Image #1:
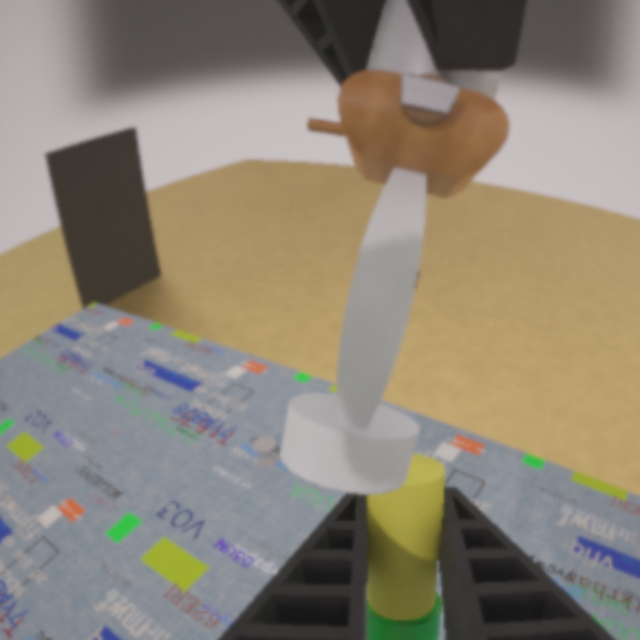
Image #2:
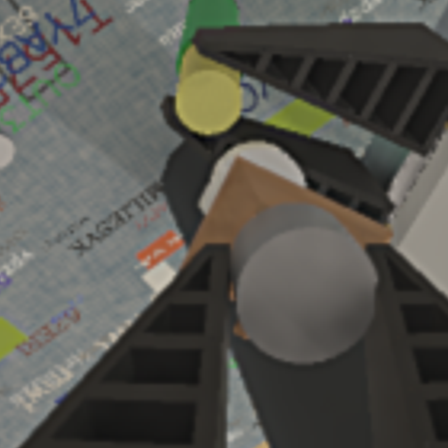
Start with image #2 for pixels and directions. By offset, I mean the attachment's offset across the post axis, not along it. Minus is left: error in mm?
9.0 mm
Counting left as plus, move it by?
9.0 mm
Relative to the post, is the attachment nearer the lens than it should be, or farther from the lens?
Farther
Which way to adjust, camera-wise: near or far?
Near.
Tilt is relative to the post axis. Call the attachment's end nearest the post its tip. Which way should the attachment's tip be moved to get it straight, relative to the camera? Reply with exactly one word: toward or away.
toward
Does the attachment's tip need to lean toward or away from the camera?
It needs to lean toward the camera.
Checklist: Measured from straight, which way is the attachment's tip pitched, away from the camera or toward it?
The tip is pitched 12° away from the camera.
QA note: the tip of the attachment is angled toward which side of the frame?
Left
